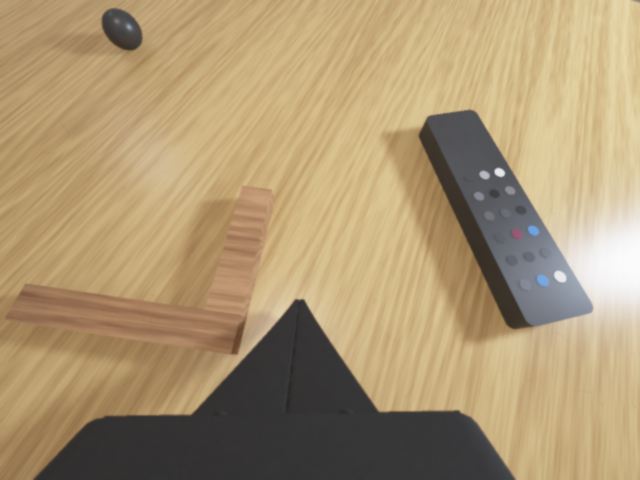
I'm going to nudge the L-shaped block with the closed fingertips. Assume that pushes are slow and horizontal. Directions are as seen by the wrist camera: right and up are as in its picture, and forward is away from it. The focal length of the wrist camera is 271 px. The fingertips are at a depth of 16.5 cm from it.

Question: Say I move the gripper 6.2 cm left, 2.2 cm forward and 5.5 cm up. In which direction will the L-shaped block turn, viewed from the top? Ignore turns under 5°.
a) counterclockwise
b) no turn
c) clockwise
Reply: a

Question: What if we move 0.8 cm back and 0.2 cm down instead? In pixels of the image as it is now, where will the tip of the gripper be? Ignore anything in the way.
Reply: [298, 312]

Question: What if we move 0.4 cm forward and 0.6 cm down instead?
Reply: [300, 314]
